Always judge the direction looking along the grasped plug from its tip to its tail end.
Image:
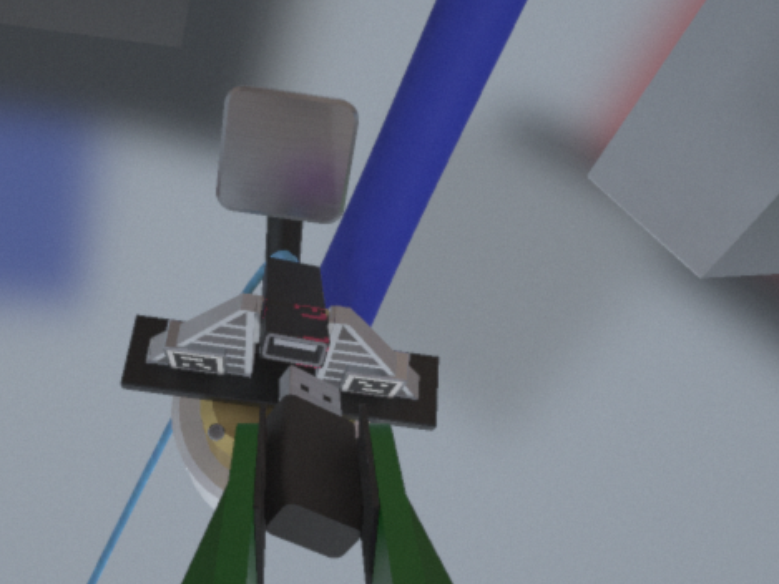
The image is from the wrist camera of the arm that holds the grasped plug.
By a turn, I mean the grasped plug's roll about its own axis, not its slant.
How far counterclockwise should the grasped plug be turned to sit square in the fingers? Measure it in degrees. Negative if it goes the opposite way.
-31.1

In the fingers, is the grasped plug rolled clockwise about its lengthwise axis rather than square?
No
